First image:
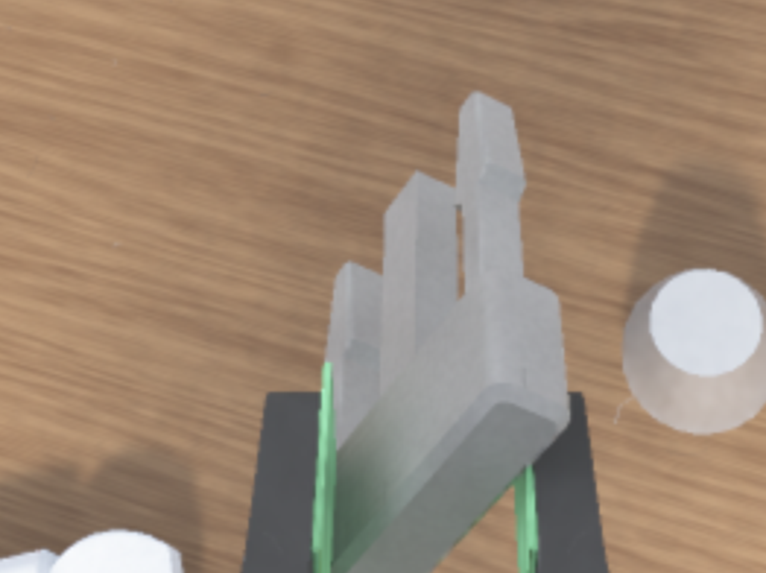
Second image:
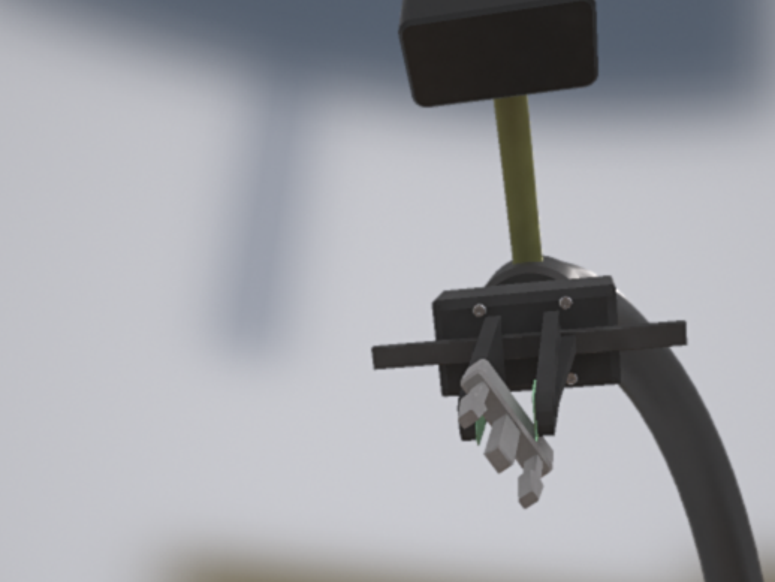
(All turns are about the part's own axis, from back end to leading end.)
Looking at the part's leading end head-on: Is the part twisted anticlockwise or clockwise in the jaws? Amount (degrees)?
anticlockwise, 31 deg
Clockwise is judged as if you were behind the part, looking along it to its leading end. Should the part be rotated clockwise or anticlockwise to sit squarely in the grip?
anticlockwise
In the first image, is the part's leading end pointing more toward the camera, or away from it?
away
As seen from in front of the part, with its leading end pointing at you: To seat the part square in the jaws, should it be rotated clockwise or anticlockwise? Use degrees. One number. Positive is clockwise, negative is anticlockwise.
31
